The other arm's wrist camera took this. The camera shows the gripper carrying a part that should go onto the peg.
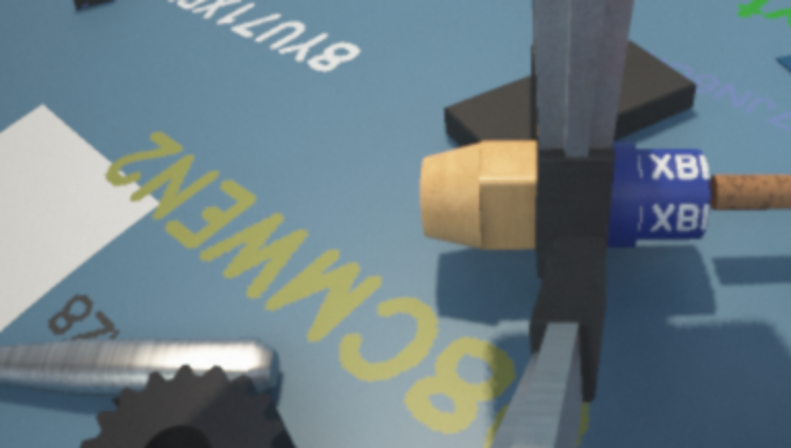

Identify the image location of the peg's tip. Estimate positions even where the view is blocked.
(713, 192)
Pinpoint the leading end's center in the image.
(699, 194)
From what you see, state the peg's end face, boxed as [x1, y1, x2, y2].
[708, 174, 717, 210]
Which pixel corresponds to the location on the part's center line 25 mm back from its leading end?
(585, 195)
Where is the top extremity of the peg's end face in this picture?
(712, 174)
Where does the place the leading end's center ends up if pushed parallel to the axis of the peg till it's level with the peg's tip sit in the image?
(715, 194)
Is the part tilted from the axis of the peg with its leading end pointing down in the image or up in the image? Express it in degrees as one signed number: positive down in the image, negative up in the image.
+1
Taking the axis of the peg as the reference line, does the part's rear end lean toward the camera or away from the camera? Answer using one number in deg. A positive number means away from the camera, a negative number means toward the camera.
+1
